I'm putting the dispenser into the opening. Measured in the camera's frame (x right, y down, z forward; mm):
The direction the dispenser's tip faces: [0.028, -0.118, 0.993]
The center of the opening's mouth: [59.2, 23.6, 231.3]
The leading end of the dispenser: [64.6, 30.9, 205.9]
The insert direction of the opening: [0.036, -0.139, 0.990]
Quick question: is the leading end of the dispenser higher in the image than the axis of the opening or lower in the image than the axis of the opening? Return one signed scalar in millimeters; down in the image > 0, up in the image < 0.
4
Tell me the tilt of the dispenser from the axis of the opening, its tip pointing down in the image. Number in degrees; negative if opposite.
1
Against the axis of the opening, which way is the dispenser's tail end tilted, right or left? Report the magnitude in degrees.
0°
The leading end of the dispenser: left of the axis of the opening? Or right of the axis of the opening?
Right
